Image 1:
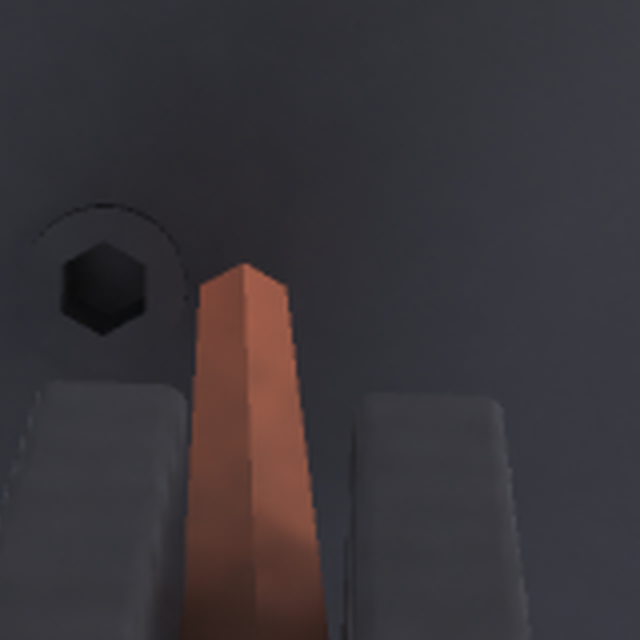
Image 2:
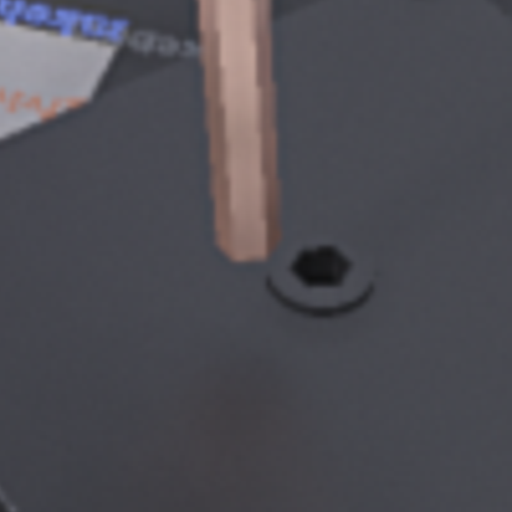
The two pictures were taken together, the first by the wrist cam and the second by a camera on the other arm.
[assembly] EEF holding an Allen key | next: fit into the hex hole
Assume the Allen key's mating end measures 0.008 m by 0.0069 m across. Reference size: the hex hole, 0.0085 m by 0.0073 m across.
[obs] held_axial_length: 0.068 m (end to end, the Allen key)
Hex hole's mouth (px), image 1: (103, 288)
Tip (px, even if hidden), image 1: (242, 308)
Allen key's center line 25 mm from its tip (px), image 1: (246, 427)
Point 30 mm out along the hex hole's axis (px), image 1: (73, 363)
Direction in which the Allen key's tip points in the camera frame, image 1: [-0.08, -0.16, 0.98]
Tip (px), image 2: (249, 244)
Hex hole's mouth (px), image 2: (320, 266)
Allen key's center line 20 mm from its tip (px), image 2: (241, 115)
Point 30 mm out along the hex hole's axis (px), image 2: (331, 97)
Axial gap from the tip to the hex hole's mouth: 11 mm
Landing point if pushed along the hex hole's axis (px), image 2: (247, 305)
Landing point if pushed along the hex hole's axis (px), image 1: (240, 285)
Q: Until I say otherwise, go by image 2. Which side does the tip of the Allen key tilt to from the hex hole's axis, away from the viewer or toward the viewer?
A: Toward
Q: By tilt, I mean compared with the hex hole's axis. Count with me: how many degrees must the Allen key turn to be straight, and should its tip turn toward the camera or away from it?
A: 6 degrees, away from the camera.
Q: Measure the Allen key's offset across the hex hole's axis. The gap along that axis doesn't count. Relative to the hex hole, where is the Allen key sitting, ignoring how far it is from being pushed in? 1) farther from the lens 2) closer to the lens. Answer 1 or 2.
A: 2
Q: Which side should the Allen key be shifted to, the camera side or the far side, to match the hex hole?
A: The far side, 8 mm.
